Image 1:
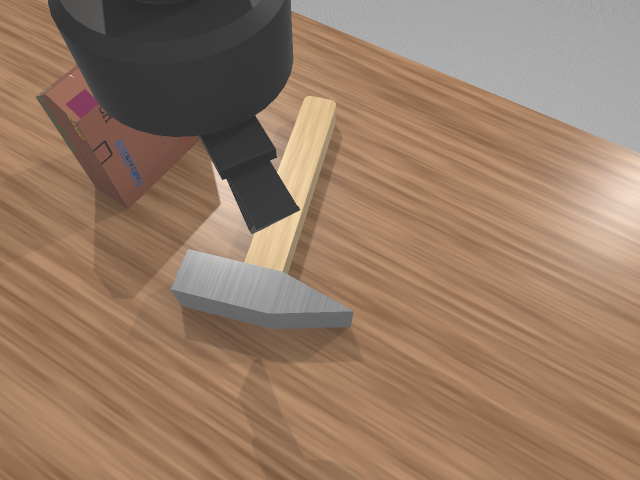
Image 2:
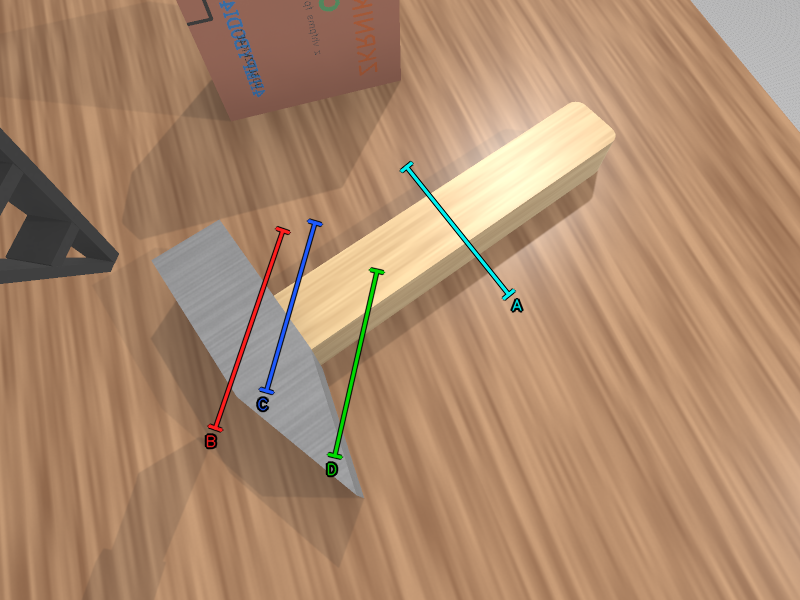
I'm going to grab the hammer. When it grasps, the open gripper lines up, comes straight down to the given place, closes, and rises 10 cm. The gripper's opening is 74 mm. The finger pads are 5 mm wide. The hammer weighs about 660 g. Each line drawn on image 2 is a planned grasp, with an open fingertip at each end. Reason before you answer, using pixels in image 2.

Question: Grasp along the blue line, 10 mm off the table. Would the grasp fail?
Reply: Open fingertips: [266, 390] and [315, 222]
Way in: a finger hits the hammer at [259, 380].
Answer: Yes.
